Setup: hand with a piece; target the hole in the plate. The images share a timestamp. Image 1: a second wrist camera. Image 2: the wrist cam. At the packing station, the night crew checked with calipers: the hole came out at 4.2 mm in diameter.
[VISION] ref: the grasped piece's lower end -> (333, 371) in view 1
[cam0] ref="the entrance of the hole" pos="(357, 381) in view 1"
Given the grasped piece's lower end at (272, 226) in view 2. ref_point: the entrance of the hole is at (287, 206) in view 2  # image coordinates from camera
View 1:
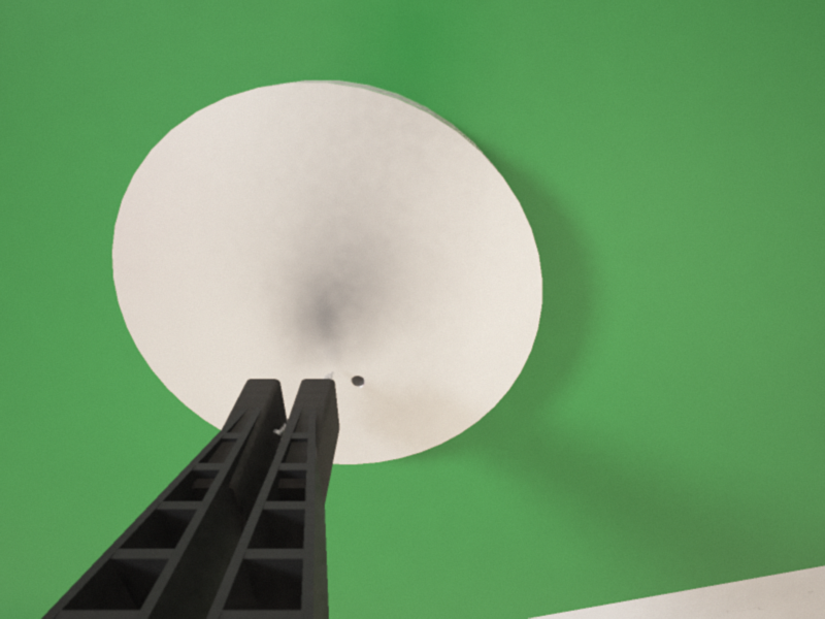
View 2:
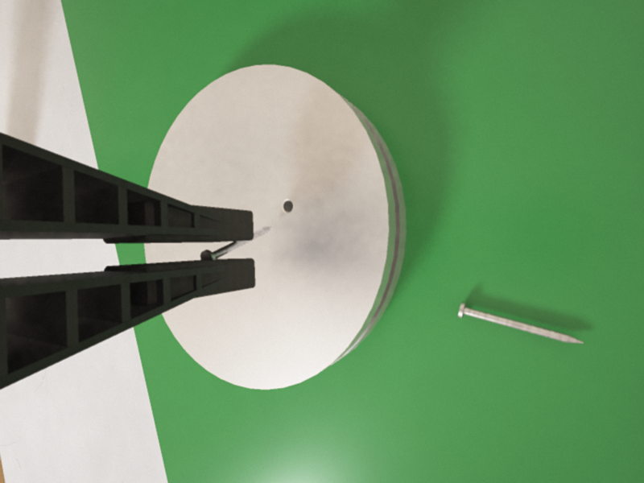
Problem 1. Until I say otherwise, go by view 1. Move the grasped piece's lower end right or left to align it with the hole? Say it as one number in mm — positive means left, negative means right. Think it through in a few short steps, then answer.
Tip at (333, 371), hole at (357, 381)
Gap along the axis ≈ 2.0 mm
Pushed straight in, it lands at (334, 367)
Its miss has a component of 25.5 px left
Scale that way ≈ 3.21 px/mm
Offset = 25.5 / 3.21 = 7.9 mm
=> -7.9

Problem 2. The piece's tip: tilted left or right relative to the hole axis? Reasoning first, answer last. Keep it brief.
Tip at (333, 371)
30 mm back along its center line: (277, 438)
If it were straight, that would be at (315, 444)
The difference has a component of 39.2 px left
At about 4.06 px/mm, that's 39.2 / 4.06 = 9.7 mm
Its tail end leans asin(9.7 / 30) = 19° that way, so its tip points right
=> right

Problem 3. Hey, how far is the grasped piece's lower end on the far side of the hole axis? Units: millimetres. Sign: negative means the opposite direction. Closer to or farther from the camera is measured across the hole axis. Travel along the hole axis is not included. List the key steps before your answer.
View 1: tip at (333, 371), hole at (357, 381)
View 2: tip at (272, 226), hole at (287, 206)
Let g be the gap along the axis, d the offset away from view 1's camera, and s the offset to the right in view 1
s ≈ -8.0 mm
In view 1 it looks -2.0 mm out along the axis: 0.62 g + 0.78 d + 0.03 s = -2.0
In view 2 it looks 4.5 mm out along the axis: 0.6 g - 0.8 d - 0.03 s = 4.5
Solving: g = 2.0 mm, d = -3.8 mm
=> -3.8

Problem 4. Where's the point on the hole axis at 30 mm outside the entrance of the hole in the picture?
(345, 454)

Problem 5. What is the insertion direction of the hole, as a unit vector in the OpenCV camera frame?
[0.00, -0.48, 0.88]

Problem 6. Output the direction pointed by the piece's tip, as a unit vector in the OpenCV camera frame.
[0.33, -0.44, 0.83]

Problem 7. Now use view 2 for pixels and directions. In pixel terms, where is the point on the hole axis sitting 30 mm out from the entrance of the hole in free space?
(222, 197)

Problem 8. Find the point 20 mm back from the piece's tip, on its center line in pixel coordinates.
(232, 246)

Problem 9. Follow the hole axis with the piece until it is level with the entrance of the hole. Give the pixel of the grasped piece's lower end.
(275, 226)

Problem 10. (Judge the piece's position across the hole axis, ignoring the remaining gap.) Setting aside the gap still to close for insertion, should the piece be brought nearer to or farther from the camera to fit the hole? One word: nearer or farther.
nearer

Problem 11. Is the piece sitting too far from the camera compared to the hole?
Yes
